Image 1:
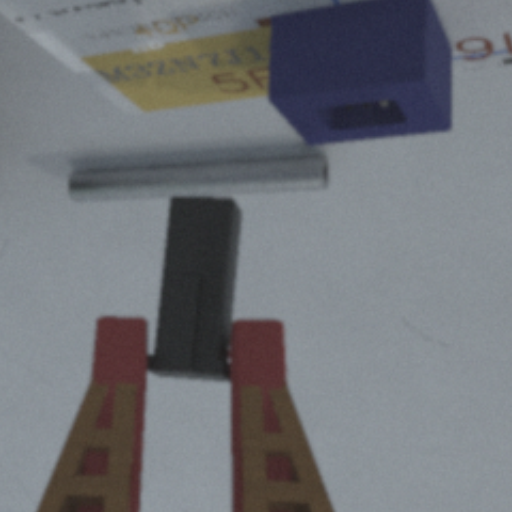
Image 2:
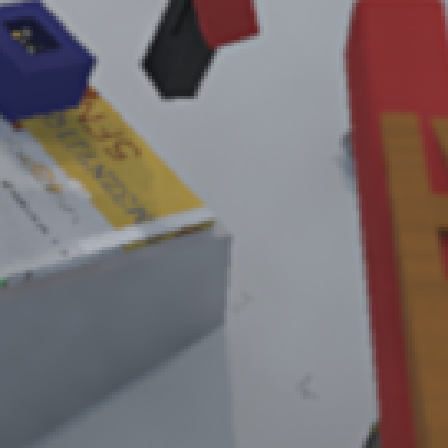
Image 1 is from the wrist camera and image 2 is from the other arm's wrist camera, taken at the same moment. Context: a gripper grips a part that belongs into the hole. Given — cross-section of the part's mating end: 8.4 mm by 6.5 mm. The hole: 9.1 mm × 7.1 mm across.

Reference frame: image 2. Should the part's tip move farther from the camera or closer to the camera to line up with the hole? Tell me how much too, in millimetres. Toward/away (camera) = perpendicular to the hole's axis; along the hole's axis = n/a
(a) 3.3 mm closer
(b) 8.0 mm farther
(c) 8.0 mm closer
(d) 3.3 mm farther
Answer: b

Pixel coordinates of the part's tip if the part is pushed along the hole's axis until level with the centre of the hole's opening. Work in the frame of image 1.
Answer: (209, 160)

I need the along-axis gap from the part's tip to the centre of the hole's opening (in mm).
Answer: 5.9 mm

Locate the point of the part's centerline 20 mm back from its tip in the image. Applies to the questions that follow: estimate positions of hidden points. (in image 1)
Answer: (191, 355)

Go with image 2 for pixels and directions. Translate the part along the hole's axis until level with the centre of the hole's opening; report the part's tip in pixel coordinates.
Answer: (154, 111)

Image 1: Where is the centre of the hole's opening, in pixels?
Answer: (361, 115)

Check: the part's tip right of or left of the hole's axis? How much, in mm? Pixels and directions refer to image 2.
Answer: right, 22.5 mm

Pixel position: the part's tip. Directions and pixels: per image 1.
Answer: (206, 203)

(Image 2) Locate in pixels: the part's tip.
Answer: (166, 82)

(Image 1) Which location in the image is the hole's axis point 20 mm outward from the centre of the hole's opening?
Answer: (356, 288)

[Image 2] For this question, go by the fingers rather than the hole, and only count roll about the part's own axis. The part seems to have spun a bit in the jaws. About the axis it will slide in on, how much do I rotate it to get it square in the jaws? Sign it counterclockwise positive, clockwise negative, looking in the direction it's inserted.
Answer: -14°

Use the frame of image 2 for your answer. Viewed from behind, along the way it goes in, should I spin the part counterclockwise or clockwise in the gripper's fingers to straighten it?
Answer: clockwise

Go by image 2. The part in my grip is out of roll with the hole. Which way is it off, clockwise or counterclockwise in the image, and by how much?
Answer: Clockwise, by 10°.

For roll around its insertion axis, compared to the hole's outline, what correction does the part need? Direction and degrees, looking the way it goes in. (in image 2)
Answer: Counterclockwise 10°

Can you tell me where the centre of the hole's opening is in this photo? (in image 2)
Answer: (31, 34)

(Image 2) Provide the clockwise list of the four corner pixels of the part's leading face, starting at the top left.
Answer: (137, 65), (171, 63), (196, 99), (161, 101)

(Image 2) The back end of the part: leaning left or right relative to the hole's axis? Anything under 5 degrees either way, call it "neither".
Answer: neither

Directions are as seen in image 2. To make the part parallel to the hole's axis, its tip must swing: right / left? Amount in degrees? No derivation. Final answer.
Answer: right, 2 degrees

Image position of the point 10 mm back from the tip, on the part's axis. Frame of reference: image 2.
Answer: (189, 33)
